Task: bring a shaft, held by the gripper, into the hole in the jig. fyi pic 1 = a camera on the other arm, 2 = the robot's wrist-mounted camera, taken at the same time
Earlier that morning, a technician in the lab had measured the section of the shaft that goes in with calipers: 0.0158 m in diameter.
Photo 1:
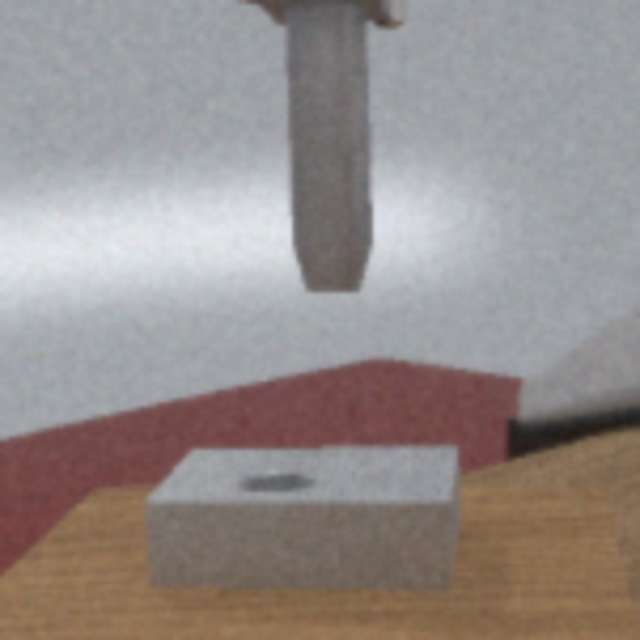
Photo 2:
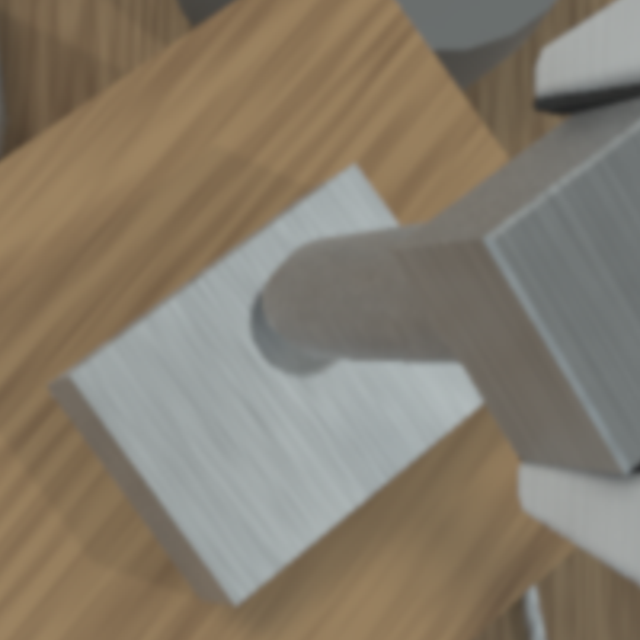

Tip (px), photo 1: (333, 291)
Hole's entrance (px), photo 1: (276, 481)
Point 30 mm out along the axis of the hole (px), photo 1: (267, 340)
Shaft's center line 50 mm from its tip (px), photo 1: (326, 42)
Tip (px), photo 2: (298, 300)
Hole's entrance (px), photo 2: (300, 323)
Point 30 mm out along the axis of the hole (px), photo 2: (378, 295)
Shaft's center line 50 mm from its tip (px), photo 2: (507, 287)
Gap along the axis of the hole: 41 mm
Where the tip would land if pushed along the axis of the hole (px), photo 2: (205, 338)
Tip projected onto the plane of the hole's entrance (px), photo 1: (343, 490)
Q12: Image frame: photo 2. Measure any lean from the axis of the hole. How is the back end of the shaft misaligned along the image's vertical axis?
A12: Tilted down
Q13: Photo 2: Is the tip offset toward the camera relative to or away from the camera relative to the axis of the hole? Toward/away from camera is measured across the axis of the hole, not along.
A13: Toward
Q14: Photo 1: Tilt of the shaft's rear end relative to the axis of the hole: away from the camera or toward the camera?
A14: Away
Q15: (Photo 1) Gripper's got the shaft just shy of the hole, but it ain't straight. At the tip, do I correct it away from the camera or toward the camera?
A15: Away
